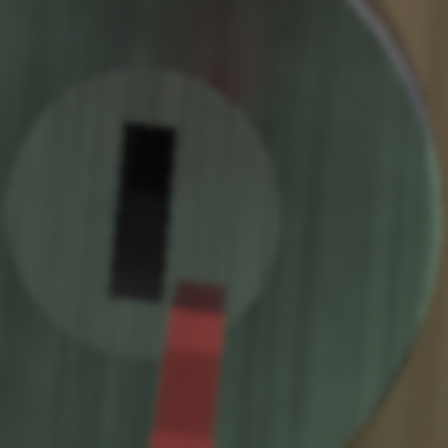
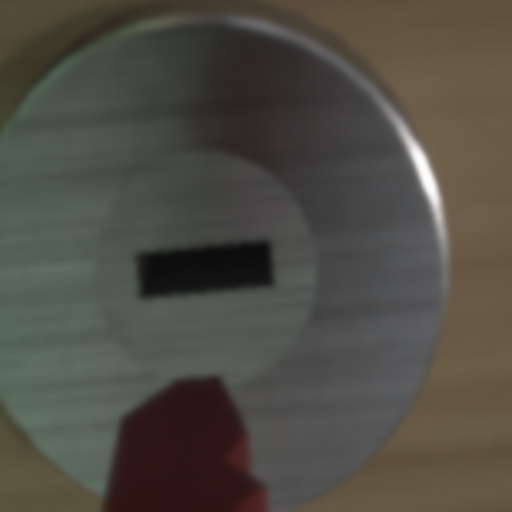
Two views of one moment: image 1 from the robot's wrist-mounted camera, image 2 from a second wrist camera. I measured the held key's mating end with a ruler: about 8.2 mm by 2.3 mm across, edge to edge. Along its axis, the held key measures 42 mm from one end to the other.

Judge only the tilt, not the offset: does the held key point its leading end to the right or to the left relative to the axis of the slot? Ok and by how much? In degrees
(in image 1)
1° right
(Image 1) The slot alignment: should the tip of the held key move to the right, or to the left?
Left
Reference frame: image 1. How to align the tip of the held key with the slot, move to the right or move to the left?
Left
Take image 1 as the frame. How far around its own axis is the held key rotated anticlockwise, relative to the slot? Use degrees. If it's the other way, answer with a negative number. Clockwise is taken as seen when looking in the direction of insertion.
-1
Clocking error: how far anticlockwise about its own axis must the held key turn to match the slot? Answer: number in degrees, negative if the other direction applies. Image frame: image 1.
1
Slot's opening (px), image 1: [143, 211]
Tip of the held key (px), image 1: [198, 310]
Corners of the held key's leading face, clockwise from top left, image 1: [177, 278], [226, 285], [220, 341], [171, 334]
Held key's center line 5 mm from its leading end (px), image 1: [190, 386]
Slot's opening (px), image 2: [205, 269]
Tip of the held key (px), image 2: [200, 398]
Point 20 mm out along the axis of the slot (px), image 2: [173, 510]
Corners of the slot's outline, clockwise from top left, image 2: [134, 251], [271, 238], [275, 286], [138, 299]
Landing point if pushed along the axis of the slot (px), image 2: [208, 324]
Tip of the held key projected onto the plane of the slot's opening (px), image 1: [206, 220]
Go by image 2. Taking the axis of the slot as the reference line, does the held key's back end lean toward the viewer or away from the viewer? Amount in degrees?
1° toward
